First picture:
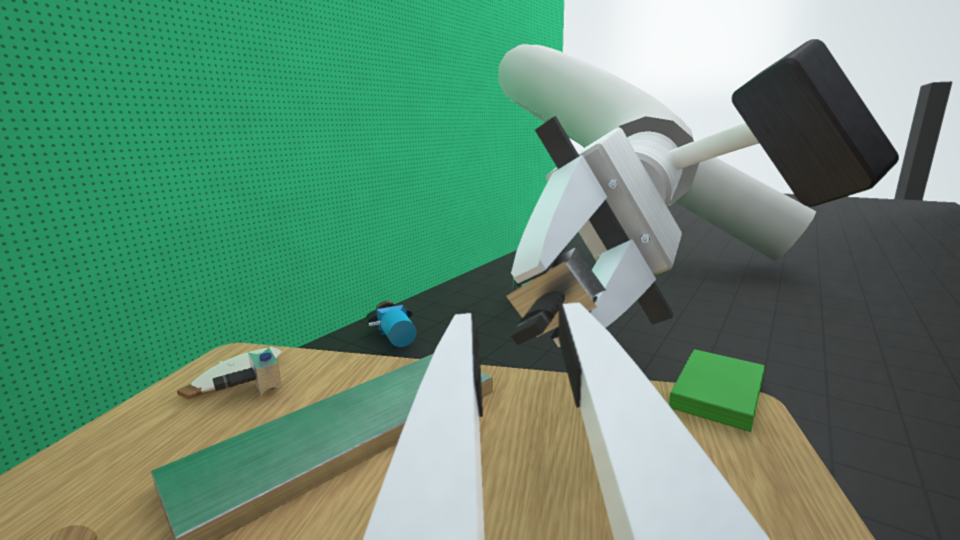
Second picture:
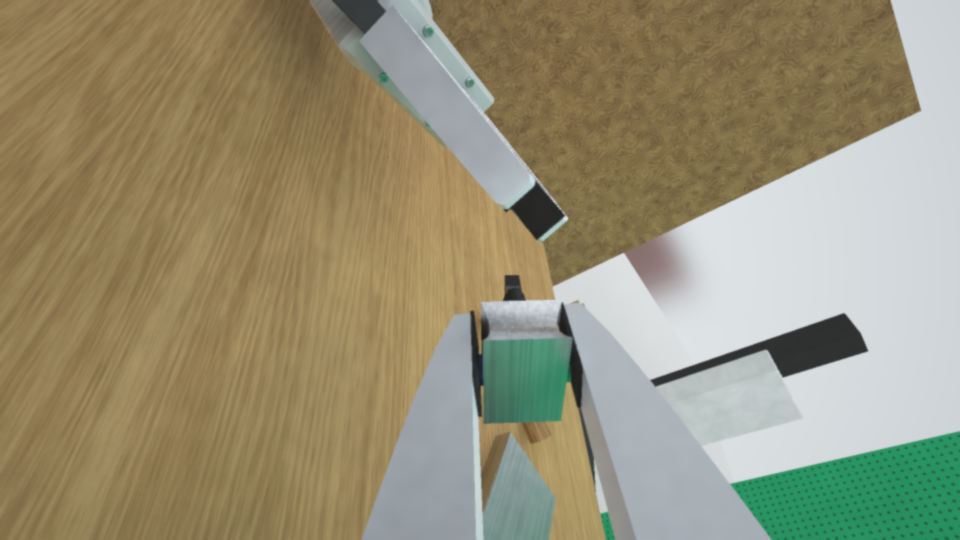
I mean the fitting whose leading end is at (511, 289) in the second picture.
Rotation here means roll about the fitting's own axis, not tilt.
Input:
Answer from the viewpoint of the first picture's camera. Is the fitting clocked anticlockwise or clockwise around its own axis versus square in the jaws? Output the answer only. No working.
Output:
Anticlockwise
